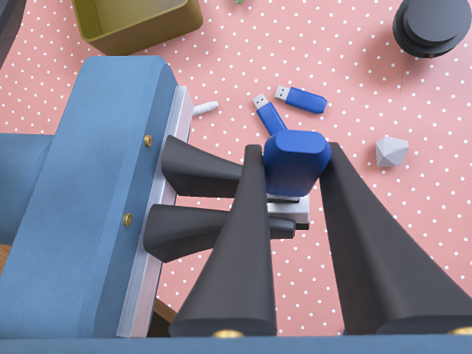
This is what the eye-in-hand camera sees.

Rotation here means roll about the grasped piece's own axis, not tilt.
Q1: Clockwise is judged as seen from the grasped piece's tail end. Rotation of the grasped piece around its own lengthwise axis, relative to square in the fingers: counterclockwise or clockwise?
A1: clockwise
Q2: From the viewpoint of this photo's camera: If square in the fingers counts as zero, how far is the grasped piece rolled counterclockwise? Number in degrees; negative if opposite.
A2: -7
